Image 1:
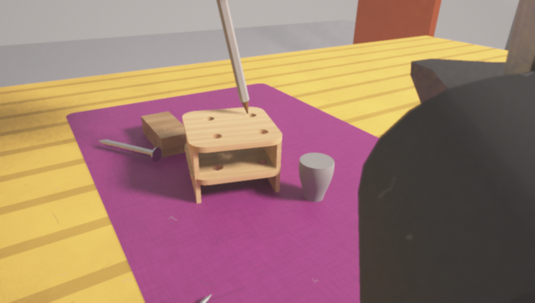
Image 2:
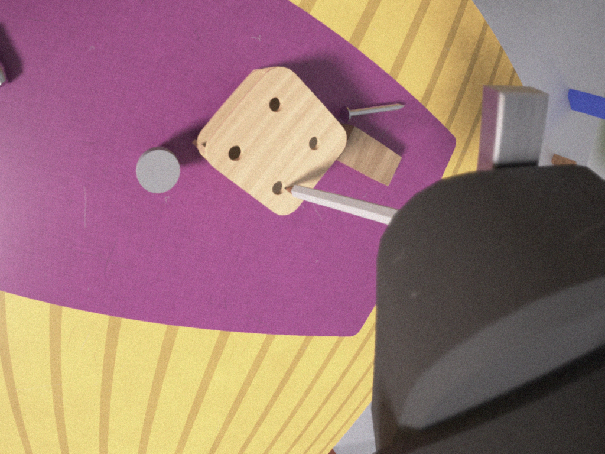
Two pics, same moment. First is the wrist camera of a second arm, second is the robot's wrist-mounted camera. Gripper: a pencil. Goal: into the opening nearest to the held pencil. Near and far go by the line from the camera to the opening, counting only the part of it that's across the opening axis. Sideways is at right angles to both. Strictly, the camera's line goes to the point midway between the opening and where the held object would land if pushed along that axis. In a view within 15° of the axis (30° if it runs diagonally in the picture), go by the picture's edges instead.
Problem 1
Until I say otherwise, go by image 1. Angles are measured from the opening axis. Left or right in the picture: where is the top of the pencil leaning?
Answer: Left
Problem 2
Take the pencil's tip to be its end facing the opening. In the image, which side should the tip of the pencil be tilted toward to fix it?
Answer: Left
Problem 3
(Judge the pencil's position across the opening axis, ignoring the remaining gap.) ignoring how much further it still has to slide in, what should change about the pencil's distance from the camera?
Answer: make it closer
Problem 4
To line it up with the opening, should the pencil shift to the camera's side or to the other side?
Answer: the camera's side
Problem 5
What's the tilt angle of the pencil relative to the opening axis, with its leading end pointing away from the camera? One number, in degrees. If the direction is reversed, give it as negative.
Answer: +1
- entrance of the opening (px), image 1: [251, 115]
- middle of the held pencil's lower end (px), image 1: [247, 113]
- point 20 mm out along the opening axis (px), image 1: [251, 89]
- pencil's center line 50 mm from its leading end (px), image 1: [232, 48]
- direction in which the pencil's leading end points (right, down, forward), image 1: [0.18, 0.87, 0.47]
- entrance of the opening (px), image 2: [278, 188]
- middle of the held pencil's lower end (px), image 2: [284, 188]
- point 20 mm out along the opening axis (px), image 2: [295, 200]
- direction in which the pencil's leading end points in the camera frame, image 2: [-0.61, -0.24, 0.76]
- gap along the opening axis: 0 mm
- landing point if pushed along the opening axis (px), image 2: [284, 188]
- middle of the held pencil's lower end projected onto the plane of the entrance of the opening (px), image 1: [247, 114]
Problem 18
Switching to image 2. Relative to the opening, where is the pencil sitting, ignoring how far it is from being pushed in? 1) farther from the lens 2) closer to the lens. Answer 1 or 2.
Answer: 1
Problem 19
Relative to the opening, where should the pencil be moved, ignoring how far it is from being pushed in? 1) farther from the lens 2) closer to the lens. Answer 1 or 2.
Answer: 2
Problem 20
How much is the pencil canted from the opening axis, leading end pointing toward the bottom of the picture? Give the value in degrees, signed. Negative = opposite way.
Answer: +12
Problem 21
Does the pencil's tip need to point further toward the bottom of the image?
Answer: No
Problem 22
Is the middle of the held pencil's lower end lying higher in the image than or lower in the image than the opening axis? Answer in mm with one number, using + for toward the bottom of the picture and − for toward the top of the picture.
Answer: -2
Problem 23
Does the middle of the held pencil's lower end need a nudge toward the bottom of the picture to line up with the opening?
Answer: yes
